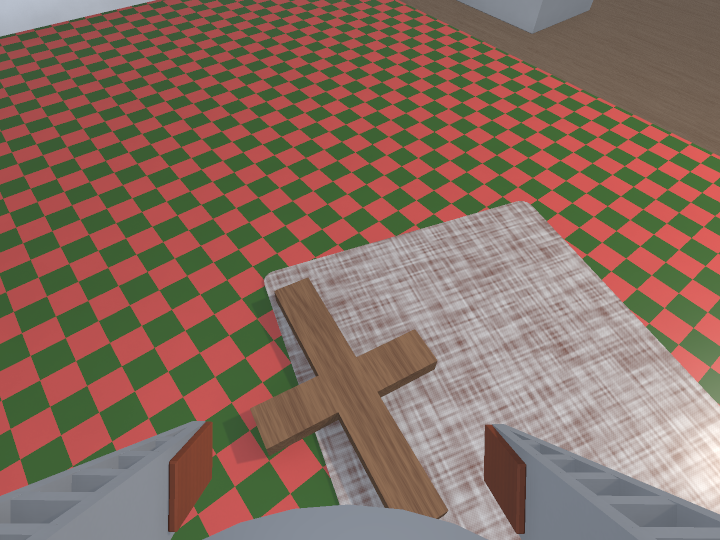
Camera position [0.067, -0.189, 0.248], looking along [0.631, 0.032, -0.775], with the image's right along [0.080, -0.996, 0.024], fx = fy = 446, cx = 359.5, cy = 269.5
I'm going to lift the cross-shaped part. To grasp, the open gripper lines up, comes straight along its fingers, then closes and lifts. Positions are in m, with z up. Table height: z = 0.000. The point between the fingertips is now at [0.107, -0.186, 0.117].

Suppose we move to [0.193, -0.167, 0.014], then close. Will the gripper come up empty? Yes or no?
Yes

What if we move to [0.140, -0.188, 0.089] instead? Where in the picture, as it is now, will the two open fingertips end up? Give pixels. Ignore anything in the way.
[260, 383] and [463, 385]

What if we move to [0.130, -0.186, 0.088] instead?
[250, 410] and [458, 412]
